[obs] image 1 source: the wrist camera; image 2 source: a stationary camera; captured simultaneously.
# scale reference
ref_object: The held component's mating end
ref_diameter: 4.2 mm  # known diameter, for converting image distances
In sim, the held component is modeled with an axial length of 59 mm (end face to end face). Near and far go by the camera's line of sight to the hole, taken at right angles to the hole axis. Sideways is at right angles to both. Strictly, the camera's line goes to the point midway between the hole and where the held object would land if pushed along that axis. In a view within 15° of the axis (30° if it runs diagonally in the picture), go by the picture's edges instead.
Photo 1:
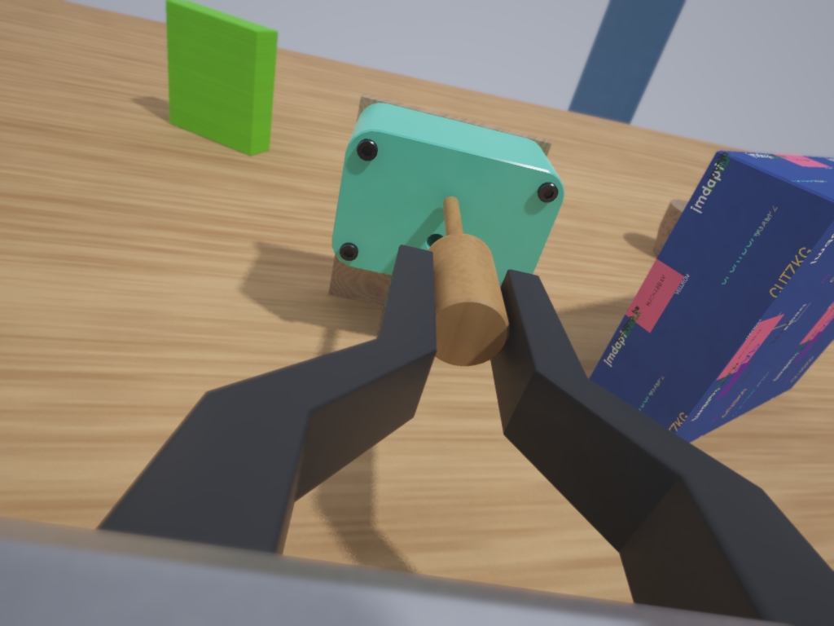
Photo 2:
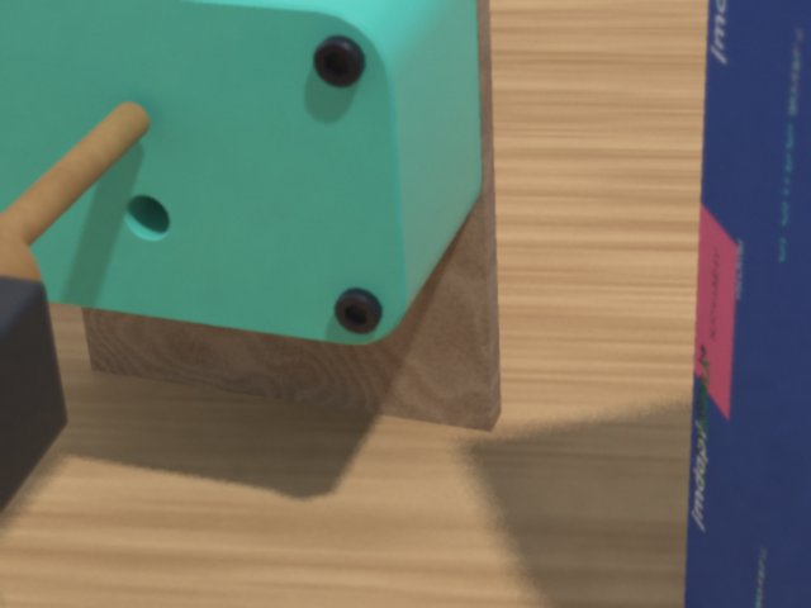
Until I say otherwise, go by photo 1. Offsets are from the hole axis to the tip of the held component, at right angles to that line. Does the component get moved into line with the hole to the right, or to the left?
left

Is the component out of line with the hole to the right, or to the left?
right

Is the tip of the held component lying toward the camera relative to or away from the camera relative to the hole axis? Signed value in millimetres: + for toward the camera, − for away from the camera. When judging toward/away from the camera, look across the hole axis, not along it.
12.2

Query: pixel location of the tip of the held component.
[450, 203]

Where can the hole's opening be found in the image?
[436, 242]

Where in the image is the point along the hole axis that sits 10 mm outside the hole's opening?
[436, 259]

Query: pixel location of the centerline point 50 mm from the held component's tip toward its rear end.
[463, 305]

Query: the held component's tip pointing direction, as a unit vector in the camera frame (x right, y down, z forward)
[0.00, -0.56, 0.83]

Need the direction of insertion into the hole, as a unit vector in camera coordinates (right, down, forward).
[0.00, -0.56, 0.83]

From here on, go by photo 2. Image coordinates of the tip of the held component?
[132, 119]

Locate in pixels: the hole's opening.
[146, 217]

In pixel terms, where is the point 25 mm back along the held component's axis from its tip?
[19, 226]

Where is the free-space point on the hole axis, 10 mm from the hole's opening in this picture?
[107, 260]

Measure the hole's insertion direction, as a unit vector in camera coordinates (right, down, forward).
[0.32, -0.51, 0.80]

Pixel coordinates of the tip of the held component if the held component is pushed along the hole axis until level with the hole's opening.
[138, 114]

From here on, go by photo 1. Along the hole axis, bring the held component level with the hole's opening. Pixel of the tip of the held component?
[450, 201]
